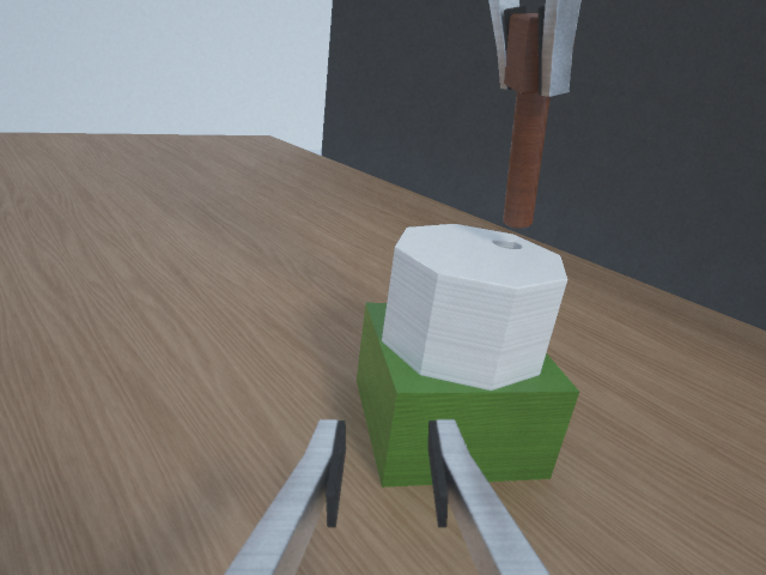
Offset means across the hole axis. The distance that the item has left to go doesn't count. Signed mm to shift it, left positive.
2.7 mm

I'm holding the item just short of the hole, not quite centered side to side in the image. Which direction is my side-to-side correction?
Leftward.

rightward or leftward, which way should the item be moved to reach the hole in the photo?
leftward

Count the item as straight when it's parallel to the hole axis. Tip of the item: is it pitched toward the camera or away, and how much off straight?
Away, 10°

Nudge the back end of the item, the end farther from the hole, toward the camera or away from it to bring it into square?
Away from it

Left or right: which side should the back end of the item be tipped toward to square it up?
Right

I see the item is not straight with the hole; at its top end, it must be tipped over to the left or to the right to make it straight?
It must be tipped to the right.

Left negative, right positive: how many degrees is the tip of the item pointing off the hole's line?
6°
